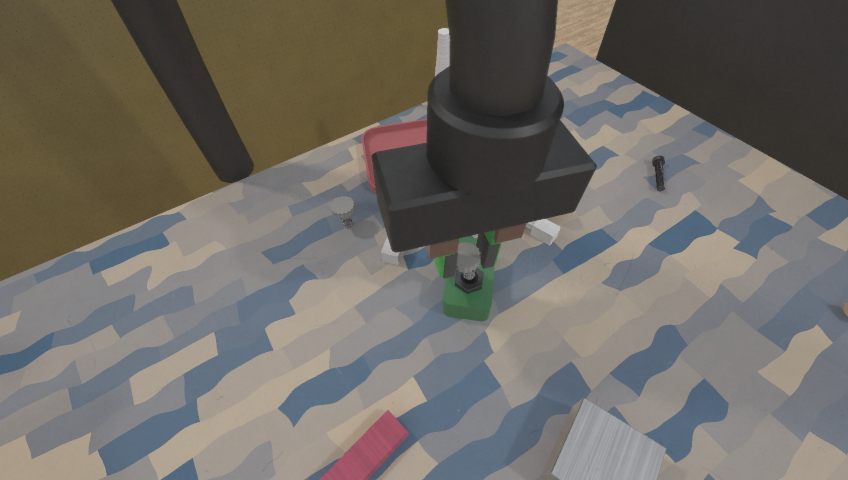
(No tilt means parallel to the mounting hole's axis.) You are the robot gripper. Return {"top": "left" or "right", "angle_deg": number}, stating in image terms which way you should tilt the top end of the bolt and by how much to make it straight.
{"top": "right", "angle_deg": 9}
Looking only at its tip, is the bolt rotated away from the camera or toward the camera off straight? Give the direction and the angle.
Away from the camera, 4°
